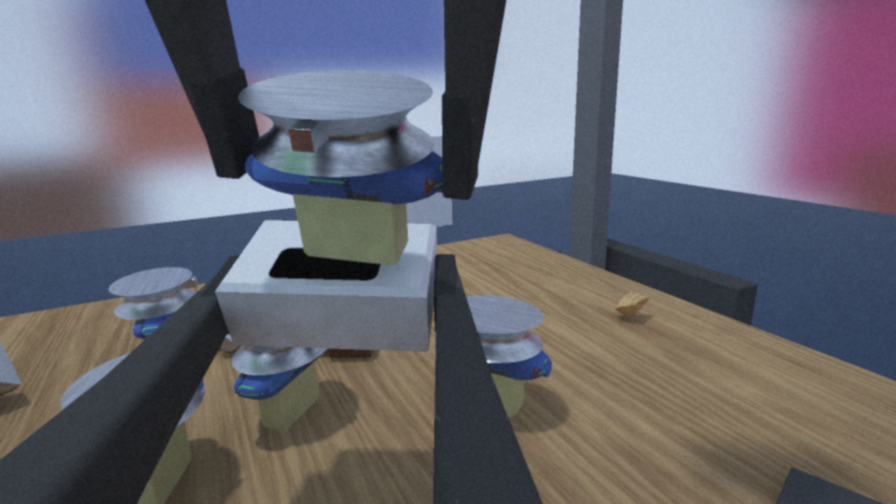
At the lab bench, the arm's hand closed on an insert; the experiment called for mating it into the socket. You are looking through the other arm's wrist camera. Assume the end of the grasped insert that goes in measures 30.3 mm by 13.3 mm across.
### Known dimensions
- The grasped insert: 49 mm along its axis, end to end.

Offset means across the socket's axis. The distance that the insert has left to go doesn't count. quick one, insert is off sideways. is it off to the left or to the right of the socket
to the right
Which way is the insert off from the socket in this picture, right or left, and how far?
Right, 10 mm
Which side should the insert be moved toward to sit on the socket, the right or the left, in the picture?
left
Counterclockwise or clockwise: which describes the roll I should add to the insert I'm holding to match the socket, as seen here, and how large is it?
Counterclockwise, 8°.
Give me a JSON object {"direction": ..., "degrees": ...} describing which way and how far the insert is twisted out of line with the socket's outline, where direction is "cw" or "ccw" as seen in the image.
{"direction": "cw", "degrees": 8}
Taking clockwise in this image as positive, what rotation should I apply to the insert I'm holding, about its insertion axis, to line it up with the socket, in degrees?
-8°
